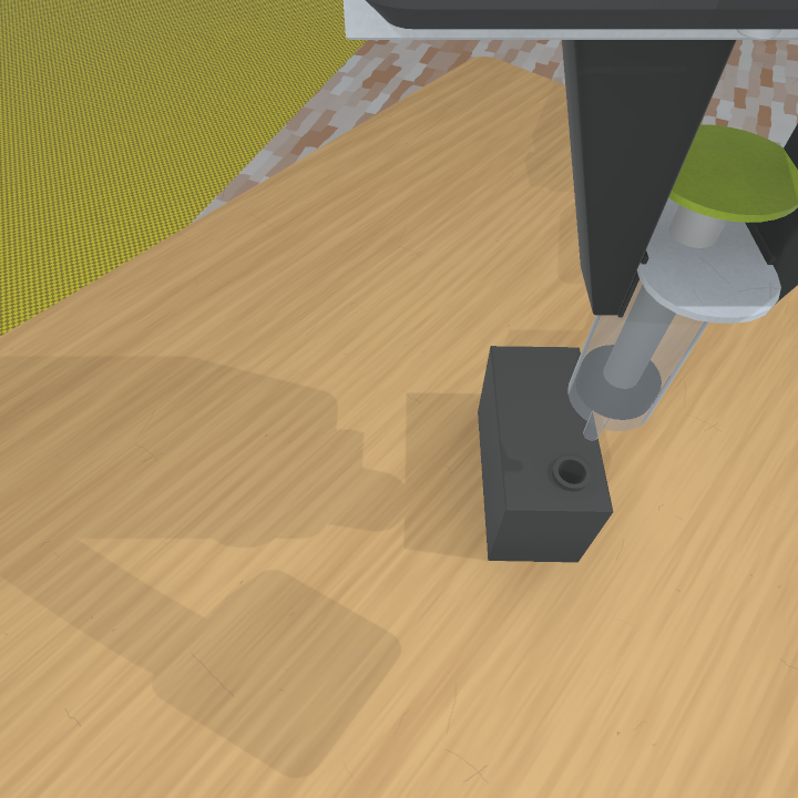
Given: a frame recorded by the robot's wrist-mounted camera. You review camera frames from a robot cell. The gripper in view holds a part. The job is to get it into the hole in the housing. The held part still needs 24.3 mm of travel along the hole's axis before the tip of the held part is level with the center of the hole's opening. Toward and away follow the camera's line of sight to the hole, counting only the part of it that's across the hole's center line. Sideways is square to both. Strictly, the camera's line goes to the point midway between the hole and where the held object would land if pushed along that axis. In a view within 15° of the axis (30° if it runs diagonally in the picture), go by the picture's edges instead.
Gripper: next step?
It's lined up and straight, so push it straight in.
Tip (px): (590, 434)
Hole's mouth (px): (572, 471)
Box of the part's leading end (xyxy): [583, 428, 598, 440]
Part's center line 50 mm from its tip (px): (646, 324)
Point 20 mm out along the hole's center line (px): (587, 441)
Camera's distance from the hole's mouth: 21.3 cm
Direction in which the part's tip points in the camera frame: [0.00, 0.58, 0.81]
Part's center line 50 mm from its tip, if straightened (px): (645, 324)
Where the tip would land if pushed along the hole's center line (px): (572, 471)
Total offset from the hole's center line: 0 mm
